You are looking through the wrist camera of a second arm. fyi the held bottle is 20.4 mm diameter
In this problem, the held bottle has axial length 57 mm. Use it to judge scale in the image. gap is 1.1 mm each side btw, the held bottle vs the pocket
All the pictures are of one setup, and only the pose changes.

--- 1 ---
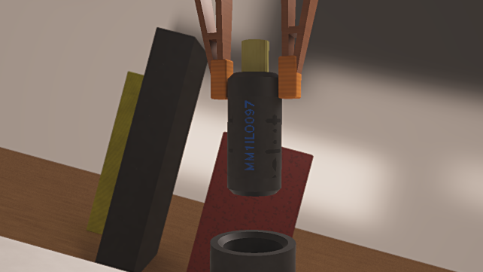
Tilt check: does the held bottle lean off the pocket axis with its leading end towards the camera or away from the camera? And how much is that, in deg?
0°
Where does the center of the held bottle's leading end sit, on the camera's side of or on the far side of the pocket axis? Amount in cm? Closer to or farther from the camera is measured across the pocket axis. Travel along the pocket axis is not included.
Far side, 0.08 cm
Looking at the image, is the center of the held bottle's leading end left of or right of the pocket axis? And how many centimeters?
Right, 0.03 cm
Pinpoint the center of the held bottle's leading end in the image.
(254, 192)

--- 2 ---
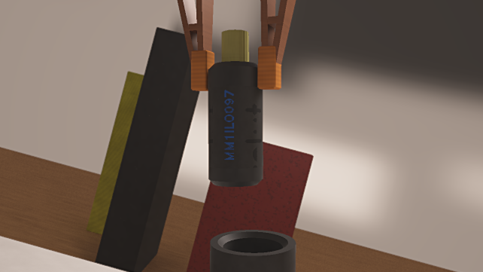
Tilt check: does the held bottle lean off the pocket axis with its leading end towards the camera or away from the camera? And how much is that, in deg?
Towards, 2°
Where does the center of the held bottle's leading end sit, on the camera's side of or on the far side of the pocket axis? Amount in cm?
Camera's side, 0.05 cm
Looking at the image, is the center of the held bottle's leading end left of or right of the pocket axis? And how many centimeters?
Left, 0.66 cm
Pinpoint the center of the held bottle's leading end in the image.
(235, 183)

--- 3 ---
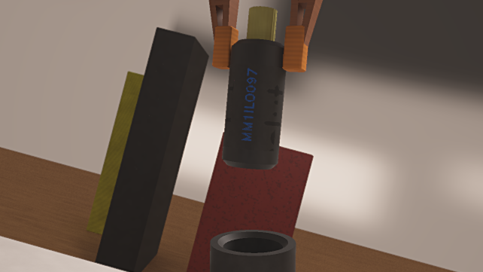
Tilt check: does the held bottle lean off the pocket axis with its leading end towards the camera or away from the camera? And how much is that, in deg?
0°
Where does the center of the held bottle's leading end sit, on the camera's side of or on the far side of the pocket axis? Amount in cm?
Camera's side, 0.46 cm
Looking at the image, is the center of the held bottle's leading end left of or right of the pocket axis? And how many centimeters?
Left, 0.15 cm
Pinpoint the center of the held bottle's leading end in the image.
(249, 166)

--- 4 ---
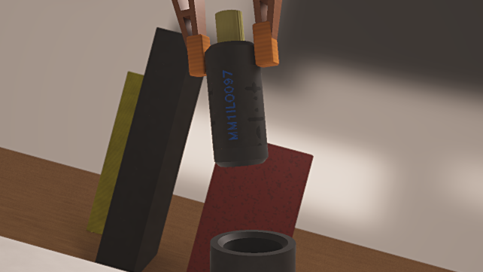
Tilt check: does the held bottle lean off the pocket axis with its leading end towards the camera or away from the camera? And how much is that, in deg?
Towards, 2°
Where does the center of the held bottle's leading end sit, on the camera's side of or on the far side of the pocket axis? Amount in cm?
Camera's side, 0.04 cm
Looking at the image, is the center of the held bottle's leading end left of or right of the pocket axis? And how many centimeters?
Left, 0.44 cm
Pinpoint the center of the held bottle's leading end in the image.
(241, 164)

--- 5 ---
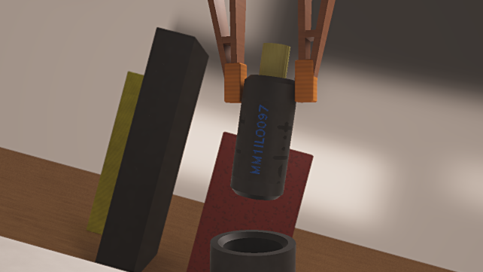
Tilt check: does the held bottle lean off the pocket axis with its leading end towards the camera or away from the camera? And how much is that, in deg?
Away, 3°
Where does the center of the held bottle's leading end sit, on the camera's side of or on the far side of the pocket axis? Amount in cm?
Far side, 0.24 cm
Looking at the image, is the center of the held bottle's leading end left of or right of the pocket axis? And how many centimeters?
Right, 0.10 cm
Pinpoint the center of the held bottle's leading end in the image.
(256, 194)

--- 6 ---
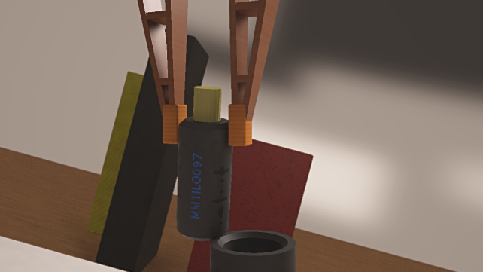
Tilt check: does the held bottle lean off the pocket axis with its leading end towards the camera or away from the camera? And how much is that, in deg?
Away, 9°
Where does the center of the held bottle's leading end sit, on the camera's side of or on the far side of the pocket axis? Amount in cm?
Far side, 0.78 cm
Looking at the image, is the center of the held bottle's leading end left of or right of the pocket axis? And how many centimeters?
Left, 1.95 cm
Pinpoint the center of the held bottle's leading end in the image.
(202, 231)
